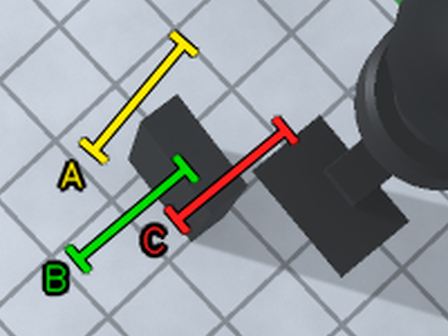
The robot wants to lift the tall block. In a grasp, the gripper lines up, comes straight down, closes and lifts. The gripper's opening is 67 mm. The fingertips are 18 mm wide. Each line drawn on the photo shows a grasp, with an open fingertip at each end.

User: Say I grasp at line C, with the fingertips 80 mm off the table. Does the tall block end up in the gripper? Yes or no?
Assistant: Yes
